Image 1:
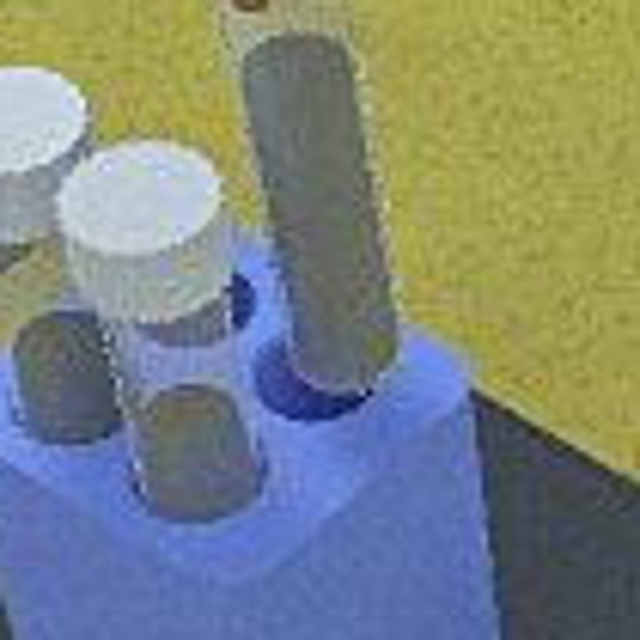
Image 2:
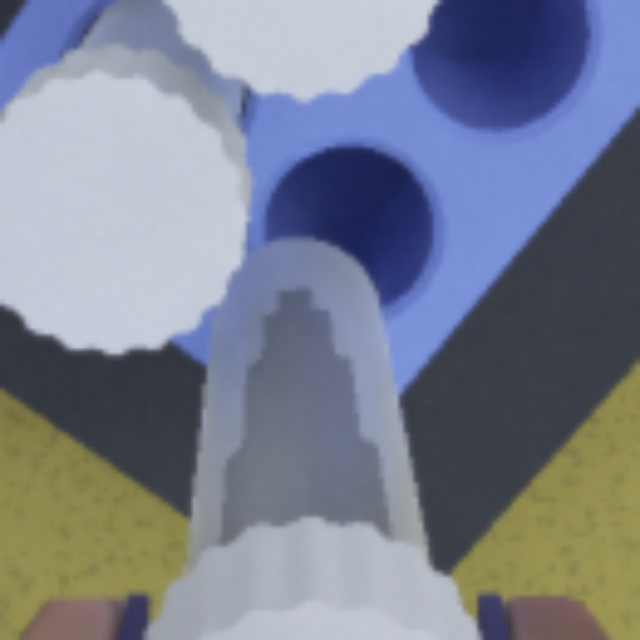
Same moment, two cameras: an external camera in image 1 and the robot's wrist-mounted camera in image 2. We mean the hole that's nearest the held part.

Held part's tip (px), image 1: (350, 356)
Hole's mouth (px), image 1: (315, 372)
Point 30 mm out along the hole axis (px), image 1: (292, 234)
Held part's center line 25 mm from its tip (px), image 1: (327, 236)
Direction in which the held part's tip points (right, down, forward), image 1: [0.02, 0.62, 0.78]
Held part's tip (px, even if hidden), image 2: (297, 319)
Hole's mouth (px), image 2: (348, 235)
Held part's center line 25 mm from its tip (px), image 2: (299, 387)
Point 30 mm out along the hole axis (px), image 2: (353, 312)
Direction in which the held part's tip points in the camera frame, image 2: [-0.01, -0.45, 0.89]
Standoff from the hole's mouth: 9.6 mm
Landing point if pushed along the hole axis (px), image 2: (297, 295)
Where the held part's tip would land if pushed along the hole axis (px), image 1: (357, 398)
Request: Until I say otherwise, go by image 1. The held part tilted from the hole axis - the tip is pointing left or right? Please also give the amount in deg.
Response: Right, 1°
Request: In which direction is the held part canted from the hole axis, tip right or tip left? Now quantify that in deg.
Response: Right, 1°
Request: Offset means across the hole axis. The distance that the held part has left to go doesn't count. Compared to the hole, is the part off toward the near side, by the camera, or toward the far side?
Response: Toward the near side, 7.1 mm.
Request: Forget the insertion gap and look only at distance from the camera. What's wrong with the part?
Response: Too close to the camera.
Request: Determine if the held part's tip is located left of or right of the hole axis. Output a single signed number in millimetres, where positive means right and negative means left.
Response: +5.8
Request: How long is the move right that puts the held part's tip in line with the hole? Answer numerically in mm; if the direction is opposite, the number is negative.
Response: -5.8
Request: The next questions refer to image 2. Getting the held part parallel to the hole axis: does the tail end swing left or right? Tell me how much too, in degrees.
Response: Left, 1°
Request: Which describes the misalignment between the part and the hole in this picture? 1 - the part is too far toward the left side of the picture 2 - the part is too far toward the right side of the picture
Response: 1
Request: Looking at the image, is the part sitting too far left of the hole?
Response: Yes
